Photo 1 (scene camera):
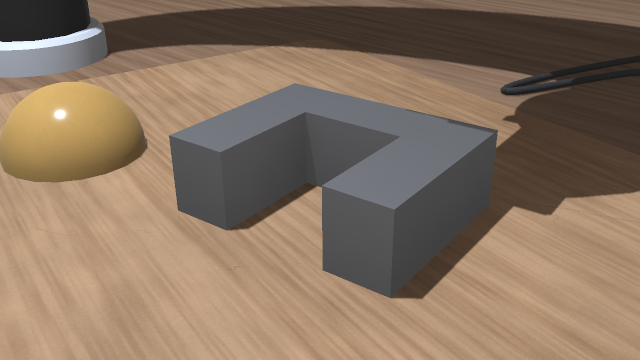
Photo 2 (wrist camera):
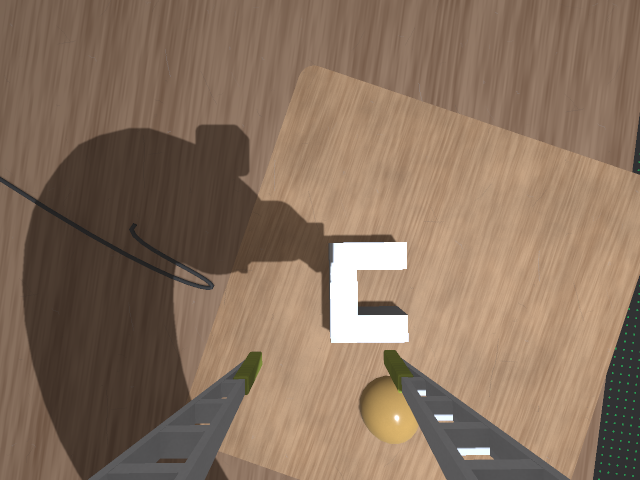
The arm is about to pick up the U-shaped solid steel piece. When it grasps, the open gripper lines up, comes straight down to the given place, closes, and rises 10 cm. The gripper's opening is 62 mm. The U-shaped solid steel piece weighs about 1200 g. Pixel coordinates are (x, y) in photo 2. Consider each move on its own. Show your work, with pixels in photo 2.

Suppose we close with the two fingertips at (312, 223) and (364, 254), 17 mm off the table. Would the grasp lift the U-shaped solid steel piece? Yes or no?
Way in: a finger hits the U-shaped solid steel piece at (366, 258).
Answer: No

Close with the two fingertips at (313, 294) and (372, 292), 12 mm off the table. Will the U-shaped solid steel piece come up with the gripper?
Way in: clear.
The fingers overlap it by 20 mm from their tips.
Width at the pads: 26 mm
Once gripped, the pads press on it head-on.
Weight: about 1200 g
Center of mass: (360, 289), 19 mm horizontally from the middle of where it's gripped
The pads can hold that.
Answer: Yes

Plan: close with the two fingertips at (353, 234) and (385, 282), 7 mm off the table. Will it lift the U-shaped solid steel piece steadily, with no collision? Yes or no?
Way in: clear.
The fingers overlap it by 25 mm from their tips.
Width at the pads: 35 mm
Once gripped, the pads press on it about 35° from head-on.
Weight: about 1200 g
Center of mass: (360, 289), 36 mm horizontally from the middle of where it's gripped
That's more twist than the pads can resist.
Answer: No

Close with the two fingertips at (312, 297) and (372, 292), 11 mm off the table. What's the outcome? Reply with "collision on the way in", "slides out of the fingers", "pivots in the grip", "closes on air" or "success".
Way in: clear.
The fingers overlap it by 20 mm from their tips.
Width at the pads: 26 mm
Once gripped, the pads press on it head-on.
Weight: about 1200 g
Center of mass: (360, 289), 19 mm horizontally from the middle of where it's gripped
The pads can hold that.
Answer: success

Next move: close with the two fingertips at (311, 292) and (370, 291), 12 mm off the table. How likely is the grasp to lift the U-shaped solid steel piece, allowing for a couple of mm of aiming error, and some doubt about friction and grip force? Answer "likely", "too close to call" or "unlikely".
Way in: clear.
The fingers overlap it by 20 mm from their tips.
Width at the pads: 26 mm
Once gripped, the pads press on it head-on.
Weight: about 1200 g
Center of mass: (360, 289), 18 mm horizontally from the middle of where it's gripped
The pads can hold that.
Answer: likely
